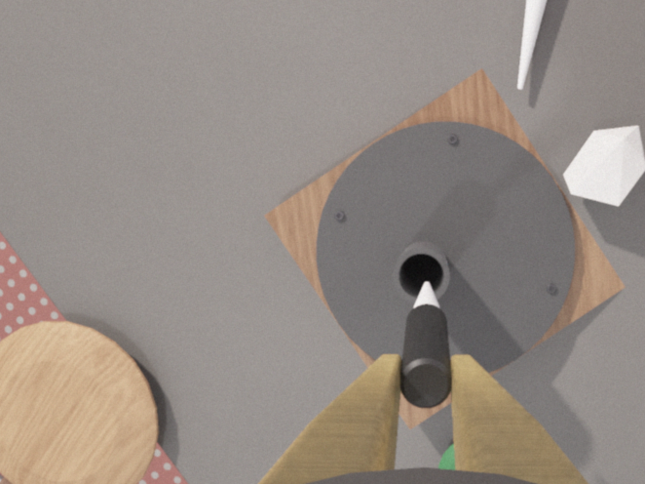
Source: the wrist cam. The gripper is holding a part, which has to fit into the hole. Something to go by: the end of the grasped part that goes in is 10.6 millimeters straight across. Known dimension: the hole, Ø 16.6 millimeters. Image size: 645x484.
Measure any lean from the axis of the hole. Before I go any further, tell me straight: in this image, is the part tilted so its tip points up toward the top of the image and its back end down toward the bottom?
Yes
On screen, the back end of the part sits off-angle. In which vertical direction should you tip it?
Up
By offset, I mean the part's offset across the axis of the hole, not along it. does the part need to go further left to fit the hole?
yes
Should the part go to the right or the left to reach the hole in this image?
The left
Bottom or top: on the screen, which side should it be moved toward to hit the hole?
top
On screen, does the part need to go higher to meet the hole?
Yes
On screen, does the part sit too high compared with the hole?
No
